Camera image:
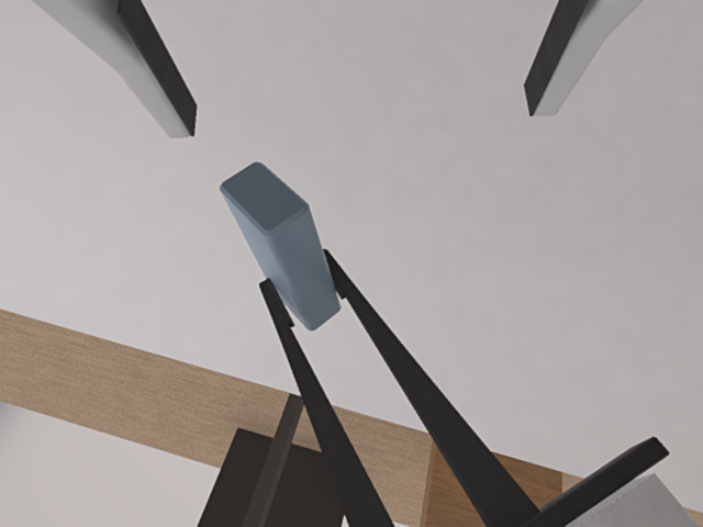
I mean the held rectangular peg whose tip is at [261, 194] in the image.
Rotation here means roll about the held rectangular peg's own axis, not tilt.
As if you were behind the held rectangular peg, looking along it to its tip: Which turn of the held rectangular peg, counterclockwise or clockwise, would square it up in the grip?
Counterclockwise

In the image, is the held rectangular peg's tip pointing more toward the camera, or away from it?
Toward

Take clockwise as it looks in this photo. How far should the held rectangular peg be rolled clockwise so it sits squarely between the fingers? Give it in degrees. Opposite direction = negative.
11
